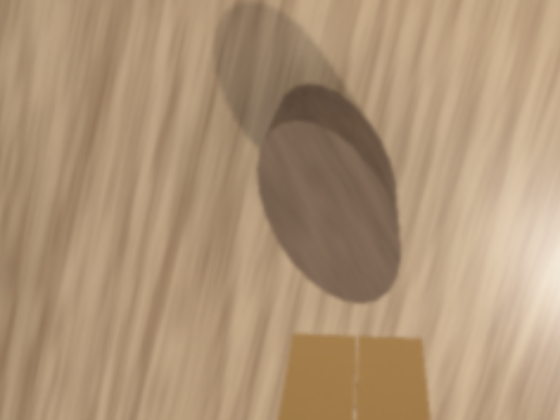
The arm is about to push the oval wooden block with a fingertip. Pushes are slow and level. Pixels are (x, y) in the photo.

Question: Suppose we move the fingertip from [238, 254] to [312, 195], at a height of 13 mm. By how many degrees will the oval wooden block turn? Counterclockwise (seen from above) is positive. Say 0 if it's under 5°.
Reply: 0
